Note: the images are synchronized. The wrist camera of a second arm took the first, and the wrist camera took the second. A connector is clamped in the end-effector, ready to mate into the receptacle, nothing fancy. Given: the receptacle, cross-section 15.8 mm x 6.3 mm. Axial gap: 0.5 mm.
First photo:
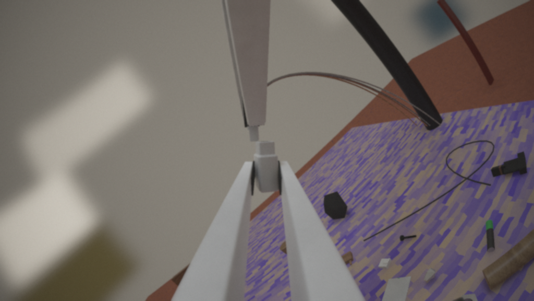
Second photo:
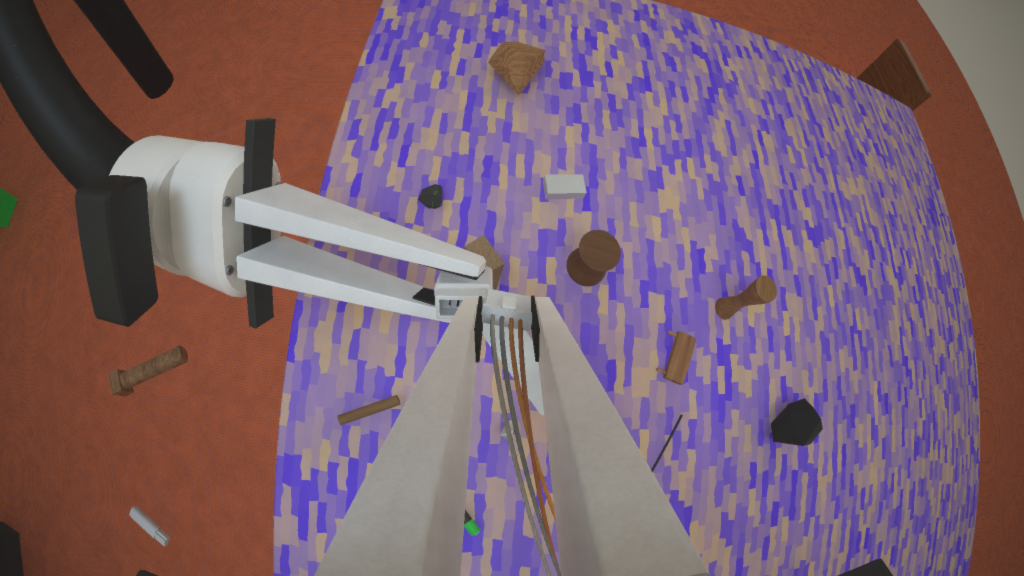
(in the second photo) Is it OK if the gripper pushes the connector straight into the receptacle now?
Not yet. Swing the connector's tail end 3° to the right, pivoting on its leading end. Roll it 10° anticlockwise, as seen from its tail end. Shift the connector 1.7 cm to the left and 0.5 cm away from the viewer. Then slide it straight in.

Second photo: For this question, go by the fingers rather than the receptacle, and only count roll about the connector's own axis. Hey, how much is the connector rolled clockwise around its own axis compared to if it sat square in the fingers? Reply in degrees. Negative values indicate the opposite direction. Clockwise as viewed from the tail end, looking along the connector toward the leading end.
12
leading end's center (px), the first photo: [254, 140]
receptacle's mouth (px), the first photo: [264, 141]
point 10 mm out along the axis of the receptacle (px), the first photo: [263, 125]
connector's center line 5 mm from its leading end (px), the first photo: [254, 133]
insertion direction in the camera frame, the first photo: [0.06, 1.00, 0.06]
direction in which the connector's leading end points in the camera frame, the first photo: [0.07, 0.99, 0.11]
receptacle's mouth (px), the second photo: [461, 307]
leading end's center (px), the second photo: [508, 299]
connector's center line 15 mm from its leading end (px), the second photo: [506, 316]
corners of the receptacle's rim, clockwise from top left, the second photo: [439, 299], [482, 300], [483, 315], [439, 315]
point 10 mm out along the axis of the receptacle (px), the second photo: [458, 319]
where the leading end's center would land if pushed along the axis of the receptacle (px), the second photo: [508, 298]
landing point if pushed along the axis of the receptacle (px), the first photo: [254, 141]

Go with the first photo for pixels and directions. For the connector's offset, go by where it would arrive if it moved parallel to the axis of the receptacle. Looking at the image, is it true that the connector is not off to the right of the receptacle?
Yes

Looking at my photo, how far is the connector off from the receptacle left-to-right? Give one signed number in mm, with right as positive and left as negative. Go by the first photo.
-6 mm
